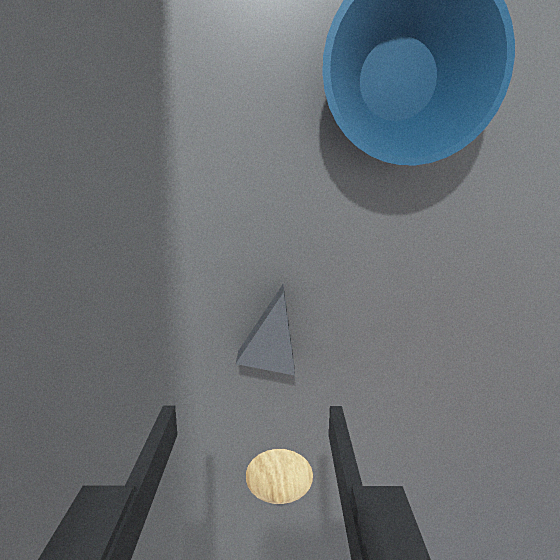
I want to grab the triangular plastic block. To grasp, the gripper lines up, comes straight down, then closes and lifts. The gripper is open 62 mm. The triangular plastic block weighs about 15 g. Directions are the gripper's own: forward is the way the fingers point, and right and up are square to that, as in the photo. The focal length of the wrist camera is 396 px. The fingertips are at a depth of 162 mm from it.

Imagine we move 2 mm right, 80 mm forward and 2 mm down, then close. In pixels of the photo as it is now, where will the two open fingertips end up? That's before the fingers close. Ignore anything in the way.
[212, 339] and [315, 339]

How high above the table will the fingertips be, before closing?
13 mm

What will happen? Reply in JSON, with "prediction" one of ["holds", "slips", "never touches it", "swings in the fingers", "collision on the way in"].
{"prediction": "holds"}
